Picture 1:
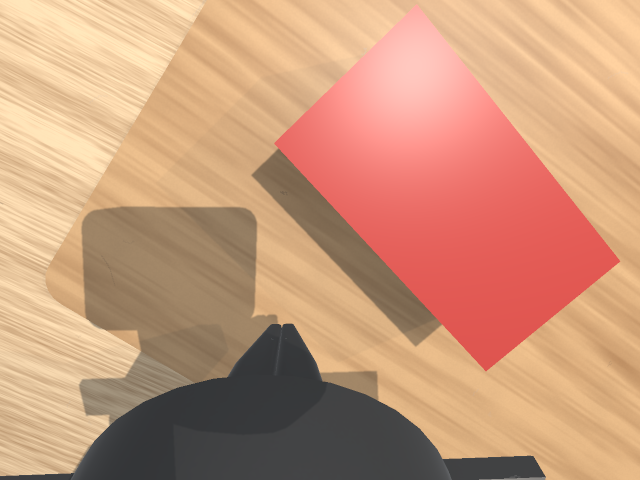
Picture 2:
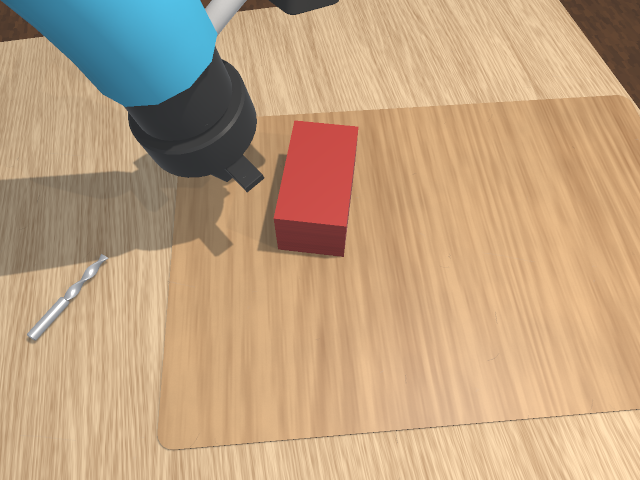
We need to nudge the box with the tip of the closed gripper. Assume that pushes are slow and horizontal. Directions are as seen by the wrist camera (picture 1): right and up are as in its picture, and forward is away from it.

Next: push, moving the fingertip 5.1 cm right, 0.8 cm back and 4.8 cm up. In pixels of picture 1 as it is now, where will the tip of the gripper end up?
(435, 198)

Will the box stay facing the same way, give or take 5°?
Yes

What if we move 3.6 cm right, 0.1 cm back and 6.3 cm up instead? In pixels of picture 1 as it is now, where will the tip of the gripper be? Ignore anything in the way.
(387, 156)

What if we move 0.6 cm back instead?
(281, 342)
